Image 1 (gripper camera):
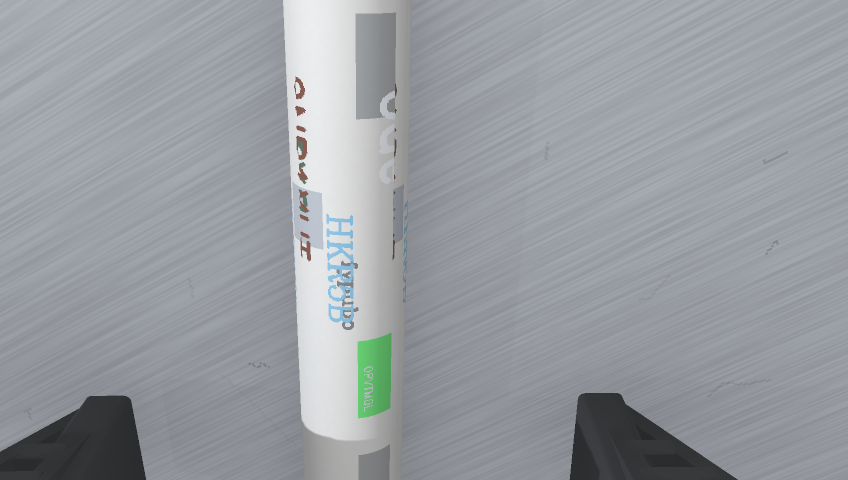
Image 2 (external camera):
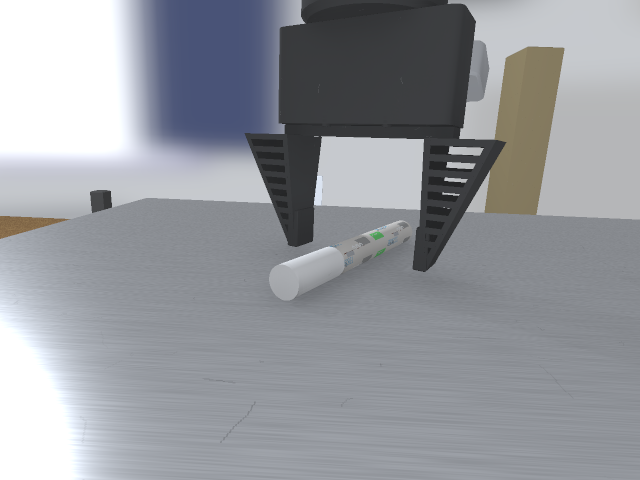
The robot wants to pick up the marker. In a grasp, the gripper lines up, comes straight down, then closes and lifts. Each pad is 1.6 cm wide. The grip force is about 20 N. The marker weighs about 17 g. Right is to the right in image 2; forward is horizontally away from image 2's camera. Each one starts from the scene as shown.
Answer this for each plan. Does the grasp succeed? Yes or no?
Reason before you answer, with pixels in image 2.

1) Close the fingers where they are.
Open fingertips: (305, 244) and (417, 265)
Their height above the table: 0.6 cm
Way in: clear.
The fingers overlap it by 1.0 cm from their tips.
Width at the pads: 1.5 cm
Once gripped, the pads press on it head-on.
Weight: about 17 g
Center of mass: (357, 250), 0.1 cm horizontally from the middle of where it's gripped
The pads can hold that.
Answer: Yes

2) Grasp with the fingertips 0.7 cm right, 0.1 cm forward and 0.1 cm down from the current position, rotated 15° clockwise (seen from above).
Open fingertips: (325, 244) and (422, 271)
Their height above the table: 0.5 cm
Way in: clear.
The fingers overlap it by 1.1 cm from their tips.
Width at the pads: 1.8 cm
Once gripped, the pads press on it head-on.
Weight: about 17 g
Center of mass: (357, 250), 0.5 cm horizontally from the middle of where it's gripped
The pads can hold that.
Answer: Yes

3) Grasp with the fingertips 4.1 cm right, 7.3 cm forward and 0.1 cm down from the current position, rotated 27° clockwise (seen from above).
Open fingertips: (372, 222) and (438, 241)
Their height above the table: 0.5 cm
Way in: clear.
The fingers overlap it by 1.0 cm from their tips.
They only catch its edge, so the first finger pushes it aside.
Answer: No

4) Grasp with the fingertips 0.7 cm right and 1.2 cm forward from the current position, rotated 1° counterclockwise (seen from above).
Open fingertips: (315, 240) and (424, 259)
Their height above the table: 0.6 cm
Way in: clear.
The fingers overlap it by 1.0 cm from their tips.
Width at the pads: 1.6 cm
Once gripped, the pads press on it head-on.
Weight: about 17 g
Center of mass: (357, 250), 1.3 cm horizontally from the middle of where it's gripped
The pads can hold that.
Answer: Yes

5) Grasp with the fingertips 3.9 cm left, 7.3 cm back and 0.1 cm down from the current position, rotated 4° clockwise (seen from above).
Open fingertips: (216, 282) and (354, 328)
Their height above the table: 0.5 cm
Way in: clear.
Between the pads: nothing. They close 0.5 cm to the side of it.
Answer: No
